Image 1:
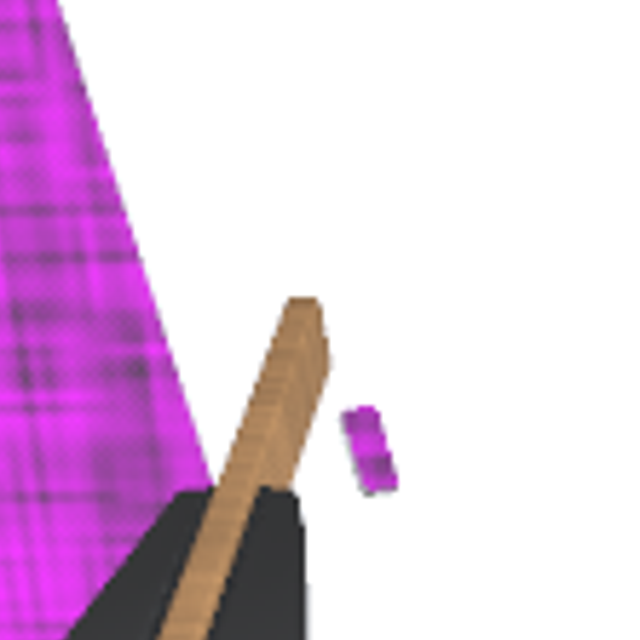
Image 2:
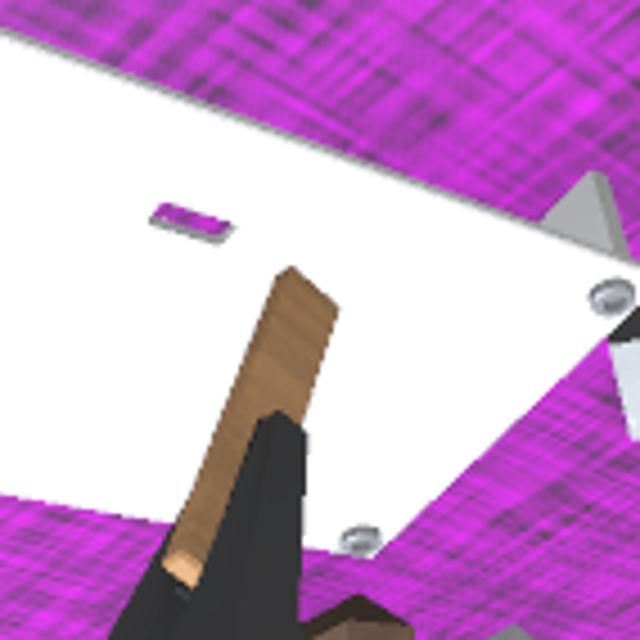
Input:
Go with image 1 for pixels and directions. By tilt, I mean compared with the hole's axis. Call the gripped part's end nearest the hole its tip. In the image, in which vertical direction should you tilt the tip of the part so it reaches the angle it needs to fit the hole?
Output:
Down
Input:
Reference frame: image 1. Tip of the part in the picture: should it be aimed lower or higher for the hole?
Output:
lower
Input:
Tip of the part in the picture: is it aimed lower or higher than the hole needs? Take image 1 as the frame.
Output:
higher
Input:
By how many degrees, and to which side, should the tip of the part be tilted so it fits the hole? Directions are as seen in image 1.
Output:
2° to the right
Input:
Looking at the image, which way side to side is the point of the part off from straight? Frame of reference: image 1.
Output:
Left
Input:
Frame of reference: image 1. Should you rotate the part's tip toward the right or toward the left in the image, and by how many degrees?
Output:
Toward the right, 2°
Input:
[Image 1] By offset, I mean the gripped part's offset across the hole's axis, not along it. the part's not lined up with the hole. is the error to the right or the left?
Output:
to the left
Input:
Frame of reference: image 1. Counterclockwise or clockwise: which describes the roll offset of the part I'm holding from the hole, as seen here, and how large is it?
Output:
Clockwise, 13°.
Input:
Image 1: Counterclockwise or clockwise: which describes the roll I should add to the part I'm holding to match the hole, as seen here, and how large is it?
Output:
Counterclockwise, 13°.
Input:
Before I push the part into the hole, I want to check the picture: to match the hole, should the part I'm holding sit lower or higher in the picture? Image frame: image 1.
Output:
lower
